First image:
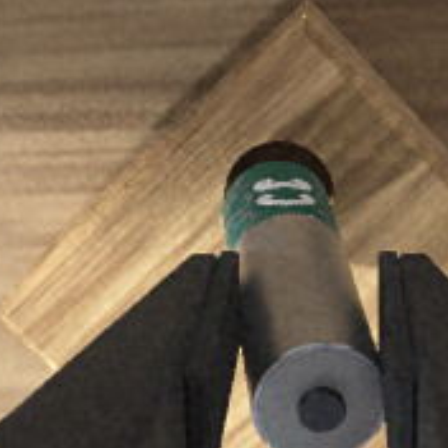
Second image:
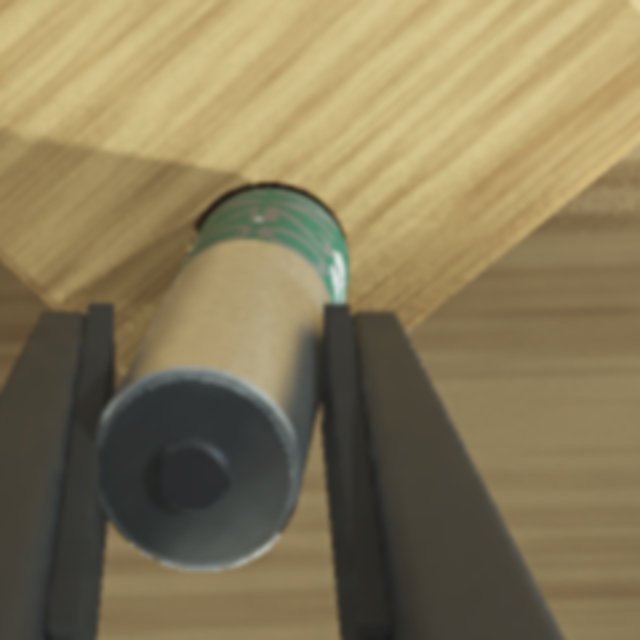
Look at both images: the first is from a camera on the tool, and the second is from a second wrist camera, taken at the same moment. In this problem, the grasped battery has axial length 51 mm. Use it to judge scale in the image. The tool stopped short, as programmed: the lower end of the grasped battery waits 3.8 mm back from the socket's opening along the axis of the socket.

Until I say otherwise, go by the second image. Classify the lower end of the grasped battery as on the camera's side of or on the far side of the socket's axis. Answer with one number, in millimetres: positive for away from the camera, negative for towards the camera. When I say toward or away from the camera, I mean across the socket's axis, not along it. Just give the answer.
-1
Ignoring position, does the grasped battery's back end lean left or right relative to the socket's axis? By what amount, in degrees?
7° left
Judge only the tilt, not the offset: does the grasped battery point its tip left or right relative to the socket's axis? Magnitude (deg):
7° right
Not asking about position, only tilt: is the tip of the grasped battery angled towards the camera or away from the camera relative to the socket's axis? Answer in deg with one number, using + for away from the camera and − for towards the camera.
10
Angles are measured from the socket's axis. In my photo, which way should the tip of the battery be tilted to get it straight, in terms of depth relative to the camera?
Toward the camera
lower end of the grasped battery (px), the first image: (275,209)
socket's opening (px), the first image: (279,195)
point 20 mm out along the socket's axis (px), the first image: (272,232)
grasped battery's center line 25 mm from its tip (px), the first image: (295,294)
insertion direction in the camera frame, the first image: [0.00, -0.28, 0.96]
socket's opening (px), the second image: (267,255)
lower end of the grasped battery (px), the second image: (271,264)
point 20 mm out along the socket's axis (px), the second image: (273,361)
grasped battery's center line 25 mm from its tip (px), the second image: (239,351)
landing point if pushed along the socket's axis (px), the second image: (270,245)
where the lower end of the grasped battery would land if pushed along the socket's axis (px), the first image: (277,202)
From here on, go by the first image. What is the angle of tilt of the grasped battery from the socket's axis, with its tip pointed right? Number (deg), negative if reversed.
-7
